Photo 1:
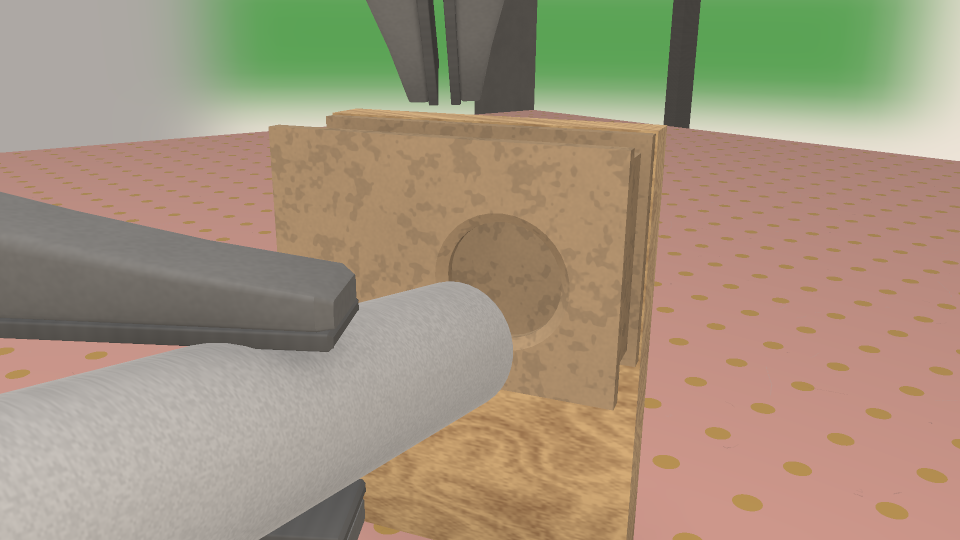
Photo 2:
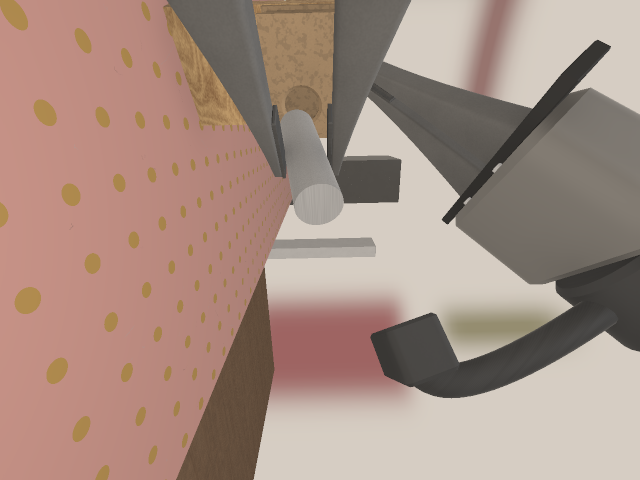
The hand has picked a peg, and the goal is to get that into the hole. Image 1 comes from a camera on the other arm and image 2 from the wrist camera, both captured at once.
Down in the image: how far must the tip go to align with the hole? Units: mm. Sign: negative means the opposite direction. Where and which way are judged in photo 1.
-2.6

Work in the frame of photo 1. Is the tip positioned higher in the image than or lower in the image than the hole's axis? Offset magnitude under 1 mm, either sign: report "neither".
lower

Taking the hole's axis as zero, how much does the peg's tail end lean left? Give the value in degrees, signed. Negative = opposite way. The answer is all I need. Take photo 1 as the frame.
5

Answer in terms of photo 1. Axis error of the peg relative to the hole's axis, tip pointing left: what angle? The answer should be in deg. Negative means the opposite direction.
-5

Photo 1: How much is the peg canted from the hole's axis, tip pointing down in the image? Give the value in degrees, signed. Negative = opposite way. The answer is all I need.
9

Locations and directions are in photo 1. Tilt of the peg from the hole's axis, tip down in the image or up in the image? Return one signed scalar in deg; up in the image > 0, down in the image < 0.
-9
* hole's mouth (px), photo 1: (500, 283)
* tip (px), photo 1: (453, 345)
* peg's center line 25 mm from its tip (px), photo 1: (364, 382)
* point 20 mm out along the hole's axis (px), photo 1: (457, 318)
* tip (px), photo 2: (296, 126)
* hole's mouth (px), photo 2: (301, 106)
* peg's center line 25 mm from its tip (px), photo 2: (301, 144)
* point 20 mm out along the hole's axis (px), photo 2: (301, 120)
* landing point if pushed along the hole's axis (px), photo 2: (298, 109)
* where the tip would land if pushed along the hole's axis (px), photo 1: (507, 297)
